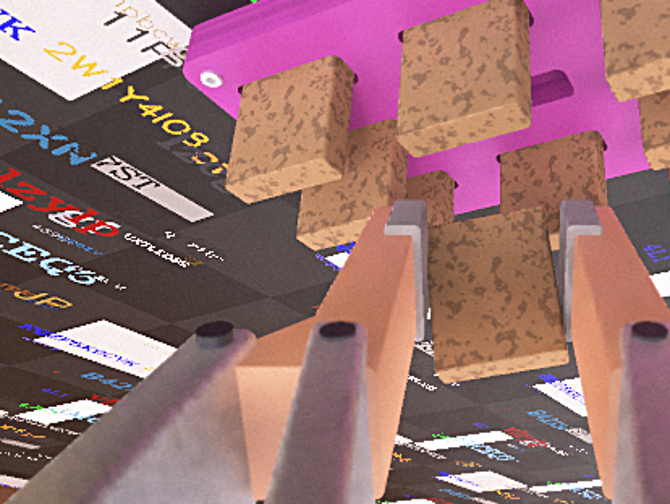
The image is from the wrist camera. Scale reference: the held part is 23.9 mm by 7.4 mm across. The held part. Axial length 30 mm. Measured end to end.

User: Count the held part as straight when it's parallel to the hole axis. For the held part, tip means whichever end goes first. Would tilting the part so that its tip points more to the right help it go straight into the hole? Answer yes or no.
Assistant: yes

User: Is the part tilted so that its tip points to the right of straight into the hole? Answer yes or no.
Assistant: no

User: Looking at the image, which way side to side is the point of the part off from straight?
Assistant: Left

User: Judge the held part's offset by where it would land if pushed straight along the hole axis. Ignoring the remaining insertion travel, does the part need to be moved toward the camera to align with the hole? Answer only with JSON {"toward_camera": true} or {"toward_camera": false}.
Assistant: {"toward_camera": true}

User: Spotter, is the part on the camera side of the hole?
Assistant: No

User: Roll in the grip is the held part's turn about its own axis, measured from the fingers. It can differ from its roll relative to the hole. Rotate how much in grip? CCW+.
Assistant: -10°

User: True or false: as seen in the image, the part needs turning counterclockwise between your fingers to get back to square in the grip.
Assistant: False

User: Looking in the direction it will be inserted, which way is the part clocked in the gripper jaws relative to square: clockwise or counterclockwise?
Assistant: Counterclockwise

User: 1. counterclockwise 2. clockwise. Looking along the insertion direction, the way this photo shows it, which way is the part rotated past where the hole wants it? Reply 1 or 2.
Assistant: 2

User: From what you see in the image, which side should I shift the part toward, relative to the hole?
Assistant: The right

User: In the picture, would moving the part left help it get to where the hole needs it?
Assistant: No

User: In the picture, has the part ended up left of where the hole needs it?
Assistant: Yes
